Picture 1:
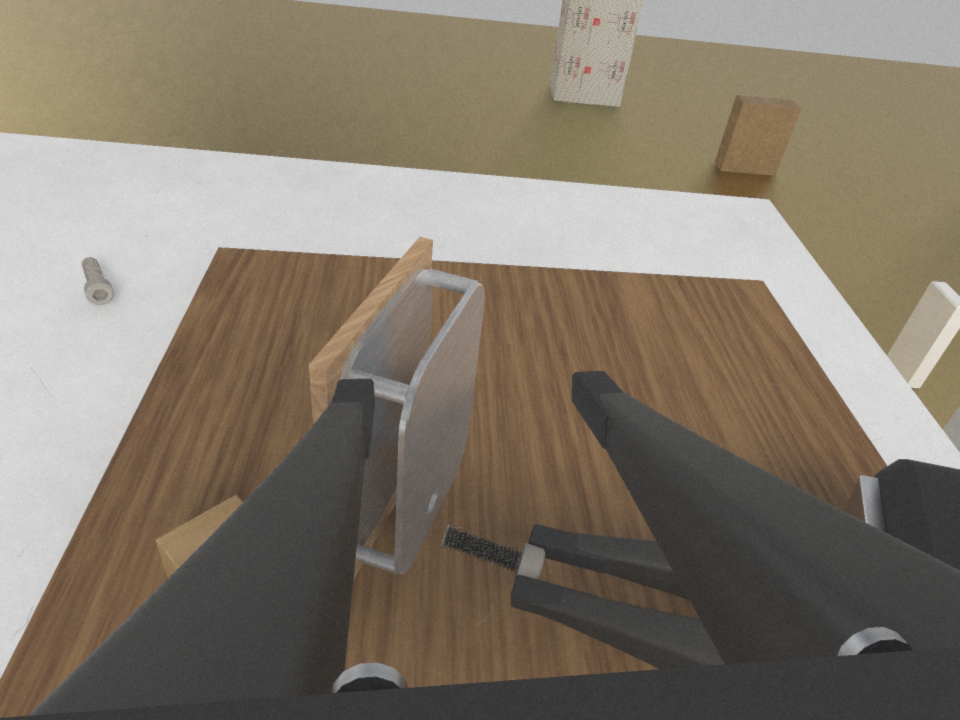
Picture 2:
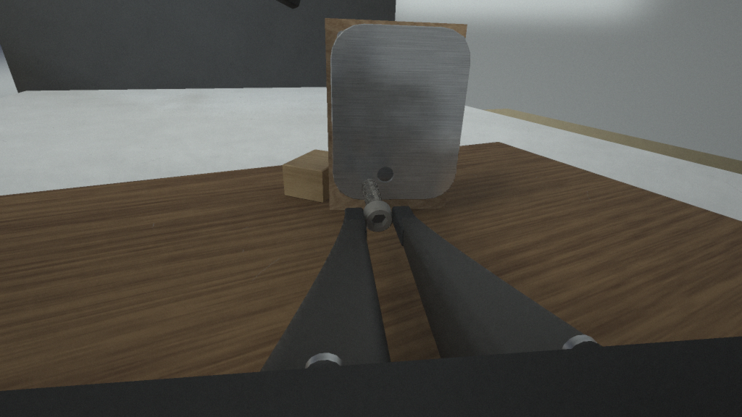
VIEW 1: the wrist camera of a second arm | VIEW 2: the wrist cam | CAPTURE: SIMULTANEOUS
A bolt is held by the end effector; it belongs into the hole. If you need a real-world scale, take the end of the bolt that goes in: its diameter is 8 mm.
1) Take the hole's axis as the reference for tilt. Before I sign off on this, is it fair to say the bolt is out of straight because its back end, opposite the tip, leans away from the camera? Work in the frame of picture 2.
Yes

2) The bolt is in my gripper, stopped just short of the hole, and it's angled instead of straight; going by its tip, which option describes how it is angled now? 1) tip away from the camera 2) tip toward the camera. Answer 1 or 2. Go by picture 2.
2

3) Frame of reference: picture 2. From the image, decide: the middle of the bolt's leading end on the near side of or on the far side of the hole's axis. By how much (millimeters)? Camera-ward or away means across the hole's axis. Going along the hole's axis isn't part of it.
0 mm

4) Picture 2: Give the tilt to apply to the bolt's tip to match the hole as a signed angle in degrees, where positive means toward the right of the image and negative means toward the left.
+1.7°

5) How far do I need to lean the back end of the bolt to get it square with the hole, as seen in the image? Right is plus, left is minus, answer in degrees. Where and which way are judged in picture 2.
-1.7°
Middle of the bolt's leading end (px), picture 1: (444, 535)
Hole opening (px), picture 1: (432, 501)
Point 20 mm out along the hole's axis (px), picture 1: (490, 520)
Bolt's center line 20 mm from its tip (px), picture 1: (503, 556)
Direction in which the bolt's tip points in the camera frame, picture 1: [-0.95, -0.31, 0.08]
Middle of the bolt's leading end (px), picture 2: (369, 185)
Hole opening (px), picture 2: (385, 174)
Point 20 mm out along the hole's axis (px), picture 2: (390, 189)
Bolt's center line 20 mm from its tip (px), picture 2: (375, 206)
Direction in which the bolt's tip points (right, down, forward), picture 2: [-0.15, -0.49, 0.86]
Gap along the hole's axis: 8 mm
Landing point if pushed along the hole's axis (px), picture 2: (367, 180)
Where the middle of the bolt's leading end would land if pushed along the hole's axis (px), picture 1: (422, 527)
